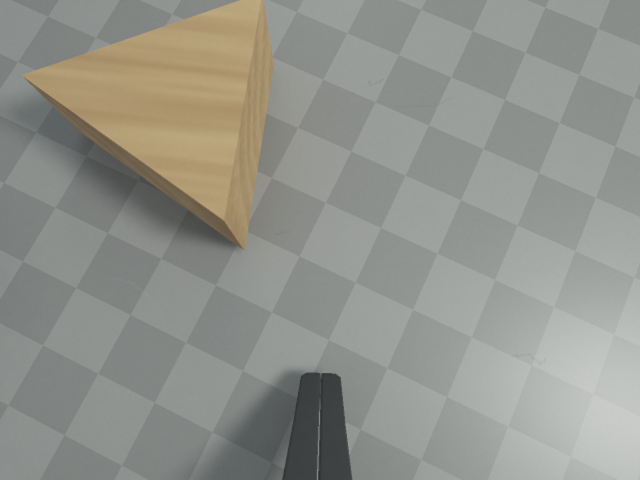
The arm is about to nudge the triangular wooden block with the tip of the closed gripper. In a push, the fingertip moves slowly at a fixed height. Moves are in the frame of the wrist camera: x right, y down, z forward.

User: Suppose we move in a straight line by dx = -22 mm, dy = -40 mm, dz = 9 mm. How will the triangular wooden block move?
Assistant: It slides along with almost no turn.

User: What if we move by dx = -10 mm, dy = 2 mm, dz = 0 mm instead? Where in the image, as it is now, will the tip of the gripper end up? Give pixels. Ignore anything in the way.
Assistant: (273, 387)
